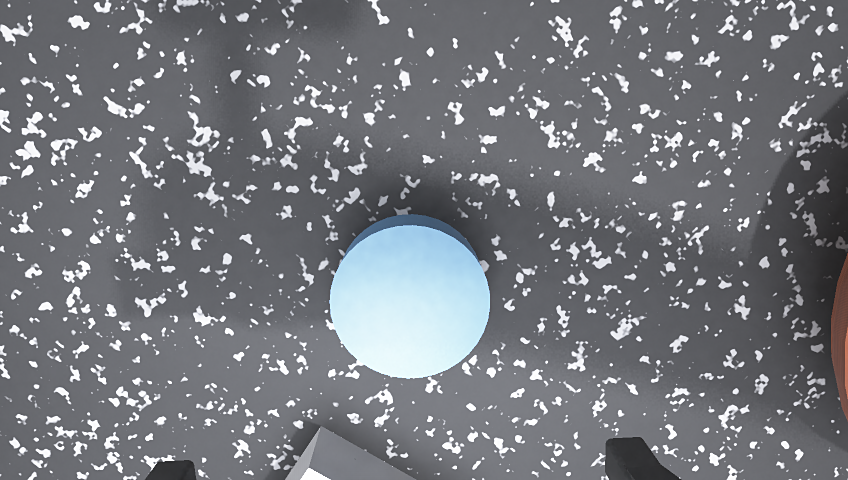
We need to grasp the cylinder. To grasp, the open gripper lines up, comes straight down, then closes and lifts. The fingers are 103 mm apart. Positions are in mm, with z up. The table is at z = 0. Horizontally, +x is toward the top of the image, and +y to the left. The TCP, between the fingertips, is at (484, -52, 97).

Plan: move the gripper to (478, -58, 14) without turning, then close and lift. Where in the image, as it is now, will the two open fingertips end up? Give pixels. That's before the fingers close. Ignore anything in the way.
(288, 363) and (549, 350)

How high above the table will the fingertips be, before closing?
14 mm

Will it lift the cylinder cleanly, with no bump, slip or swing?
No.

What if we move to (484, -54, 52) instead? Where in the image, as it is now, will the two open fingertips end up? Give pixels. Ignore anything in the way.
(252, 393) and (566, 377)

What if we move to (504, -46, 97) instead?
(165, 408) and (585, 386)

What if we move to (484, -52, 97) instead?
(195, 477) and (602, 456)

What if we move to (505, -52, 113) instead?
(161, 441) and (634, 417)

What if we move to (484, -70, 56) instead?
(297, 399) and (618, 383)

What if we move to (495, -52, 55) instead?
(241, 366) and (565, 350)

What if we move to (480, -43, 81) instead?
(187, 456) and (554, 437)
